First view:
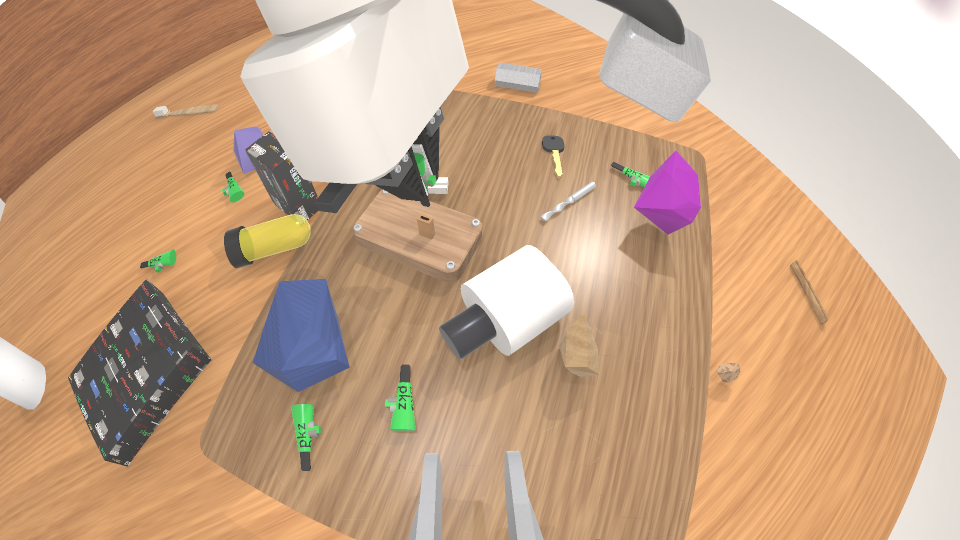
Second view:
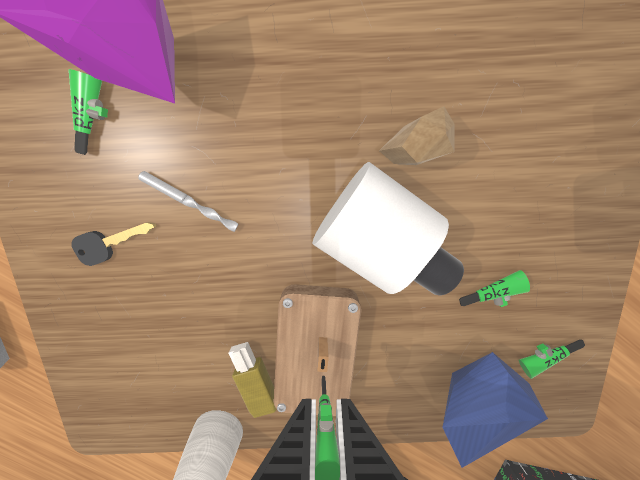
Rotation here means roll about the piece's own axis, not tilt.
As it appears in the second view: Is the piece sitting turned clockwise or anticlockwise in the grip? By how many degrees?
0°
